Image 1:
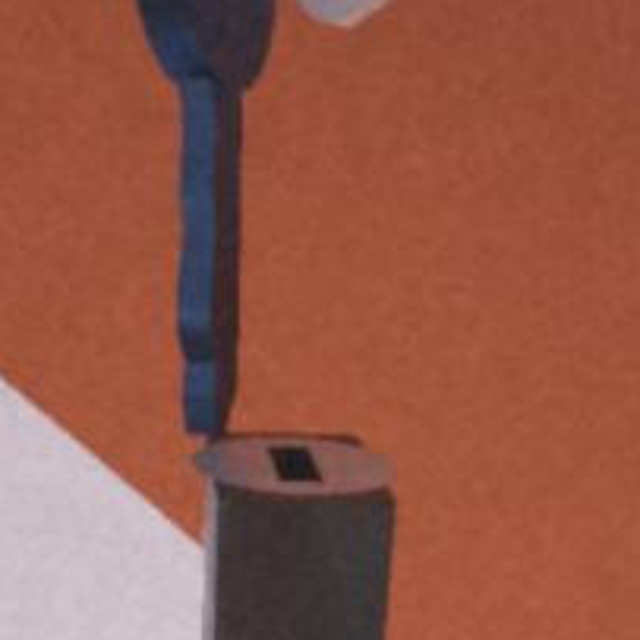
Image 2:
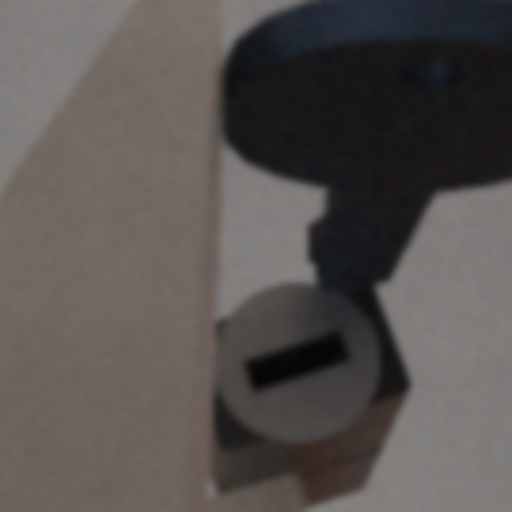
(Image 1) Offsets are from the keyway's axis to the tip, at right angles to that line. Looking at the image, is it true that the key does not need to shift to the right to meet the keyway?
No
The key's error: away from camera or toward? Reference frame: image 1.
Away from the camera.
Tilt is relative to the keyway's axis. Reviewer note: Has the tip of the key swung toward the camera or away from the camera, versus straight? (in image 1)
The tip has swung 4.8° toward the camera.
